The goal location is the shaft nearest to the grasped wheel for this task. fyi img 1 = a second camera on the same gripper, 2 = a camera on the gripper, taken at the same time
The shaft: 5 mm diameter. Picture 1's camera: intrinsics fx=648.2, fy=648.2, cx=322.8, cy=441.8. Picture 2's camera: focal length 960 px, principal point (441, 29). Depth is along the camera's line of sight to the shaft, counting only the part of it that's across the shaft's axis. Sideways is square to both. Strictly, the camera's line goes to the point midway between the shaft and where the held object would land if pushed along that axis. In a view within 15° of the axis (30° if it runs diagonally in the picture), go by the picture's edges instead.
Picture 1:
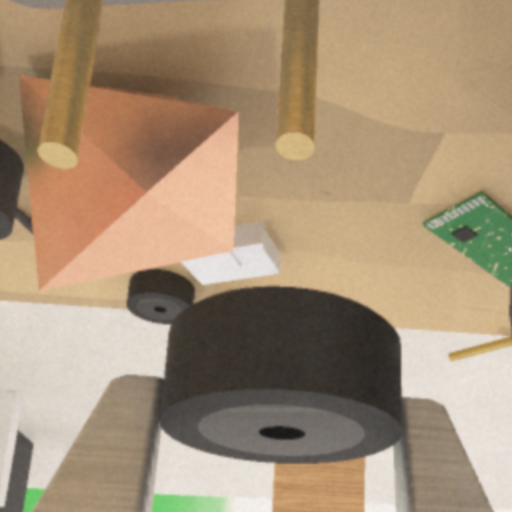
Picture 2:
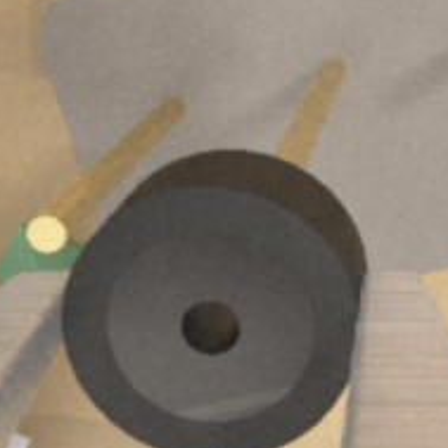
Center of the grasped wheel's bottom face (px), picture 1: (286, 341)
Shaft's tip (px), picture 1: (295, 146)
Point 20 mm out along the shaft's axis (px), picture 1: (288, 282)
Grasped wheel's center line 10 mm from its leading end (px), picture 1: (282, 422)
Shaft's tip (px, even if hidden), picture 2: (281, 179)
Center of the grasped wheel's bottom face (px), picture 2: (236, 273)
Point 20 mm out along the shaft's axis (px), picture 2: (251, 241)
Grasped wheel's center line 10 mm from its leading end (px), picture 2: (214, 320)
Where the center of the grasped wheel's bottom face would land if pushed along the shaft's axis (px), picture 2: (281, 179)
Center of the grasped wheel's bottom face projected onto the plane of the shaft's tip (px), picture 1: (295, 146)
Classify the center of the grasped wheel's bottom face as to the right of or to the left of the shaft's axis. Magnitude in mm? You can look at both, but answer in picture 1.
0.0 mm
